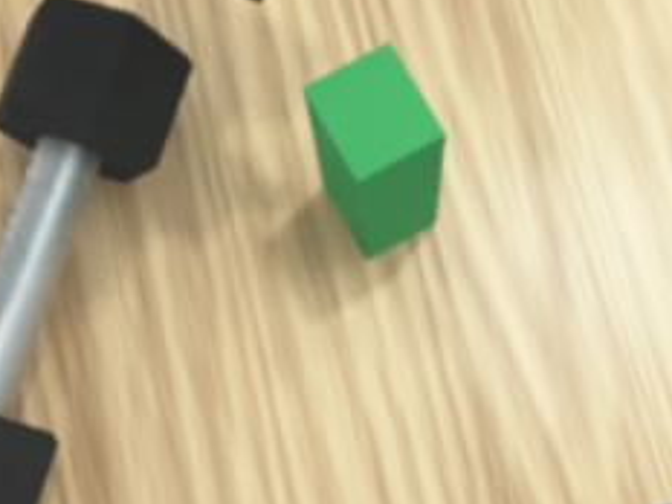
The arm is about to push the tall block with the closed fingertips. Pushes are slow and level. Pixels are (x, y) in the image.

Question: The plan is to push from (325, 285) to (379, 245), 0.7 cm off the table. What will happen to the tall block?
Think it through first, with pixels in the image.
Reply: In the image, it goes mostly right.
The center of mass is at (377, 163). Projected to the push's height, it's at (379, 199).
The push's line passes below the center of mass.
Pushing right, below the center of mass, turns it counterclockwise.
Answer: It slides, and turns counterclockwise by about 25° (seen from above).
